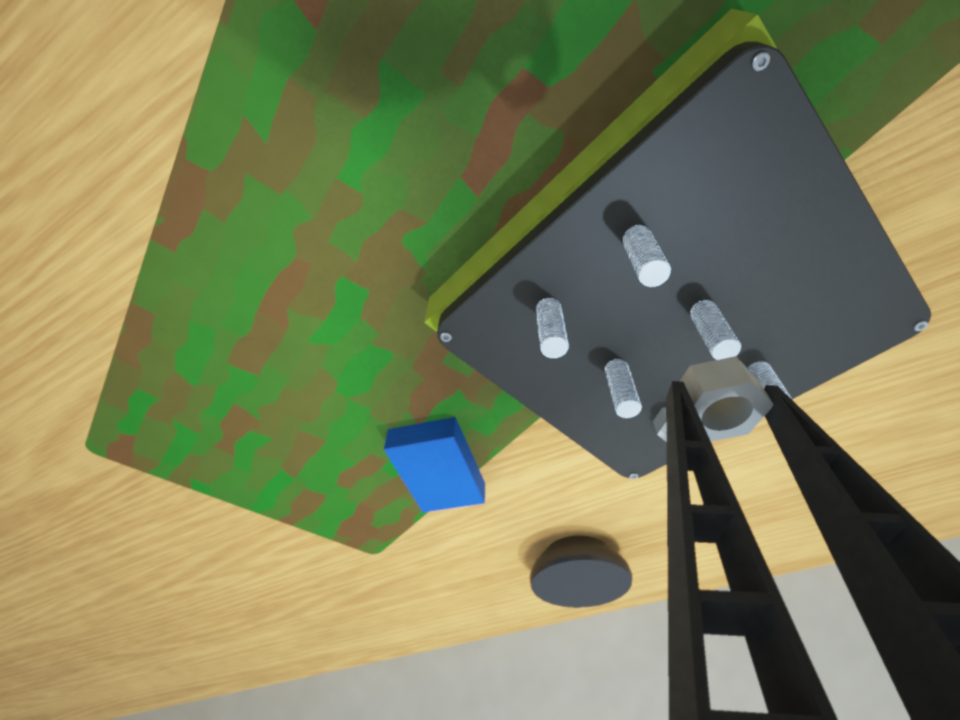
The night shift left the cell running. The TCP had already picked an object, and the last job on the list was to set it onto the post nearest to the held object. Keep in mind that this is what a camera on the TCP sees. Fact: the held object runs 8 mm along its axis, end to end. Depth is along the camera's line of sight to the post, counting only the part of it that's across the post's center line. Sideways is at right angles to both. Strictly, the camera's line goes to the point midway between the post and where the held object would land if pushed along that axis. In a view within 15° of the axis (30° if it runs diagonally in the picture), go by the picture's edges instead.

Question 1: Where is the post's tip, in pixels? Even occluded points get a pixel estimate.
[654, 273]
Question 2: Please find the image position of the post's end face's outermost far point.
[660, 285]
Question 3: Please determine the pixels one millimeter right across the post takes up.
3.4
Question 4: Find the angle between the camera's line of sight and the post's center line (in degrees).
34°
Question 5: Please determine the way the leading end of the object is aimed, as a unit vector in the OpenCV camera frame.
[-0.01, -0.64, 0.77]
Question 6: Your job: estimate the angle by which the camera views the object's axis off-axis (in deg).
49°
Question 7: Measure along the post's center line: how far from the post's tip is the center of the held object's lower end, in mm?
55.1 mm
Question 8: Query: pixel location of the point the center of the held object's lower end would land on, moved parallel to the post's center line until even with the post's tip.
[651, 265]
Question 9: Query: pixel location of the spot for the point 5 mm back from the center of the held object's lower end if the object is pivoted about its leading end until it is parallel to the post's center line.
[719, 402]
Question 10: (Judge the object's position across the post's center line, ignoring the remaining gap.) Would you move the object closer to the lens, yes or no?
No
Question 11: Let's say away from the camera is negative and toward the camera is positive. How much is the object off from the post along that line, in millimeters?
+3.5 mm
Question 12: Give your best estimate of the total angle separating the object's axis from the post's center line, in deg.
2°
